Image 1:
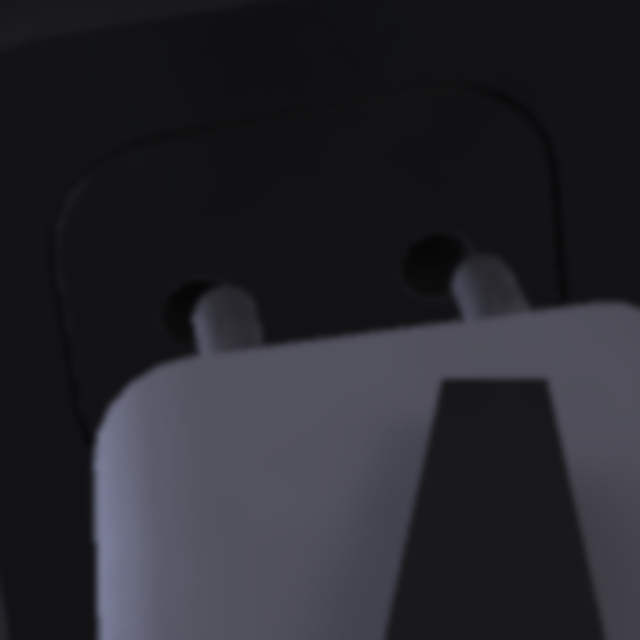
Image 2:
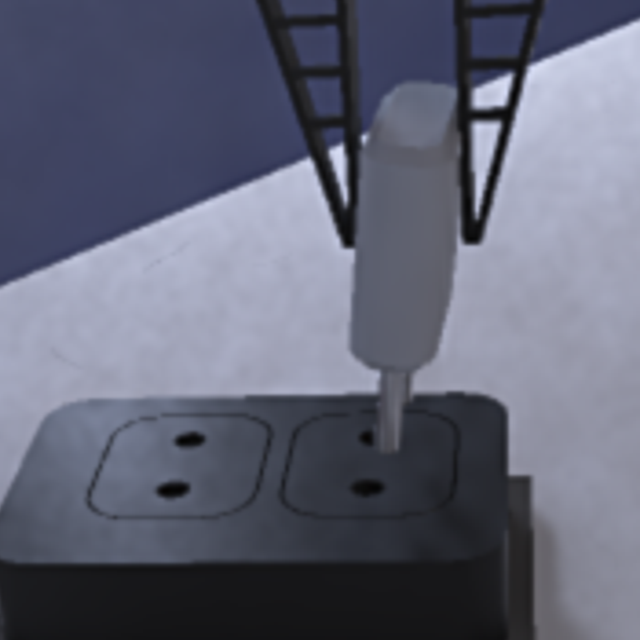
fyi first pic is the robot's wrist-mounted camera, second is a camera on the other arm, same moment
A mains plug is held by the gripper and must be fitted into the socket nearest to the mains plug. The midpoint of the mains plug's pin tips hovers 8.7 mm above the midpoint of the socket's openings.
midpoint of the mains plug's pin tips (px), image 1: x=354, y=295
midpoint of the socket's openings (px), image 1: x=319, y=290
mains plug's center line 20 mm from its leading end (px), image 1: x=399, y=432
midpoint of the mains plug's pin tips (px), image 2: x=393, y=424
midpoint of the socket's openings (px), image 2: x=371, y=461
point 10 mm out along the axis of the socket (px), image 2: x=368, y=414
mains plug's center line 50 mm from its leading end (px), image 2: x=415, y=159
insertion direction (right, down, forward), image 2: [0.07, 0.84, 0.53]
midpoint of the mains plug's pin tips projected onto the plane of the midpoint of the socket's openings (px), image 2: x=395, y=466
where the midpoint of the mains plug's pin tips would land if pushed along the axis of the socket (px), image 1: x=336, y=235
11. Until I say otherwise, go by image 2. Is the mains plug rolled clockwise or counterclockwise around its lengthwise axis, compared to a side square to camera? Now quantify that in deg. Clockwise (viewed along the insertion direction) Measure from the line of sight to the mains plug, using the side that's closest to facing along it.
clockwise, 5°
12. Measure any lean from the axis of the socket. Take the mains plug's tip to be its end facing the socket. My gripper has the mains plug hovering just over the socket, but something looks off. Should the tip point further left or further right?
Further right.
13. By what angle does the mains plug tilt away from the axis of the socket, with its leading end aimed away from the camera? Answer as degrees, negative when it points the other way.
1
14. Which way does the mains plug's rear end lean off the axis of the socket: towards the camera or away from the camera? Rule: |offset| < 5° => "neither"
neither
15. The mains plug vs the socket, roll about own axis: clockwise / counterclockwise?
clockwise
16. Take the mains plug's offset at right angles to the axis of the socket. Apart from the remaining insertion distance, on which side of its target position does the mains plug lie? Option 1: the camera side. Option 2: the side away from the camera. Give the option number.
1
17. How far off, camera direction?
2.2 mm too close to the camera.
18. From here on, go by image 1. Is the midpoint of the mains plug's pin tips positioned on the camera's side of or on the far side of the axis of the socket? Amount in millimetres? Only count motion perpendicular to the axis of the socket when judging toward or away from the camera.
camera's side, 4.3 mm
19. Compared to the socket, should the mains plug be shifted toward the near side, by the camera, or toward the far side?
Toward the far side, 4.3 mm.
